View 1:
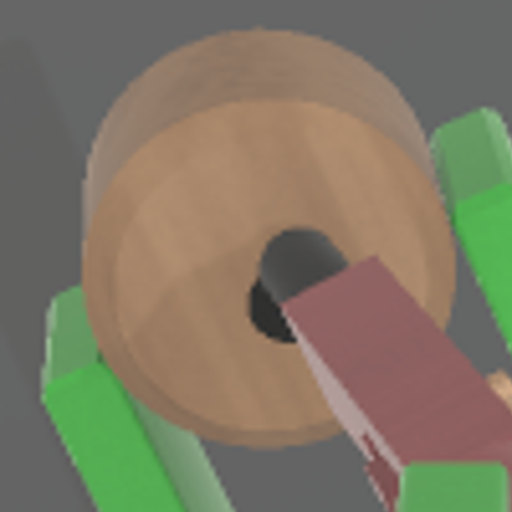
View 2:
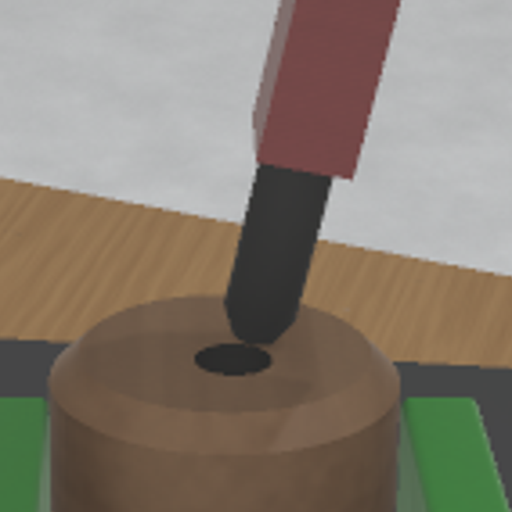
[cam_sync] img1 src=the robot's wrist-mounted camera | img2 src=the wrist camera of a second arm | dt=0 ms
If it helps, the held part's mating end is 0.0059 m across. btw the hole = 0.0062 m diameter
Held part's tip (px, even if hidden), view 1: (290, 255)
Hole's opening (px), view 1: (288, 303)
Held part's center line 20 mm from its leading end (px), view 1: (365, 348)
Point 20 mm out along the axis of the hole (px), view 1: (301, 406)
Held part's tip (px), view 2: (253, 334)
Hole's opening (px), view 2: (233, 359)
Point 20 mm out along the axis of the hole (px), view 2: (236, 118)
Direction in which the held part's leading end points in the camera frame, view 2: [-0.20, 0.87, 0.44]
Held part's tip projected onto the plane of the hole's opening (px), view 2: (253, 340)
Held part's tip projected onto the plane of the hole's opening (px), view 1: (289, 252)
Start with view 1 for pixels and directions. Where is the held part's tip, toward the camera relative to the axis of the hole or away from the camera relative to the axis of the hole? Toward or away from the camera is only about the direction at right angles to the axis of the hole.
Toward
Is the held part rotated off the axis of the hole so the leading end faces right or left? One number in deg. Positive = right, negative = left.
-12
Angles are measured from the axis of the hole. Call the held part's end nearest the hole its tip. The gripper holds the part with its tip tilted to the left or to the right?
The tip is tilted to the left.
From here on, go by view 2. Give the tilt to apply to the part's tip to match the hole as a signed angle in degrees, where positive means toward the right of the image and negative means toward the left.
+12°
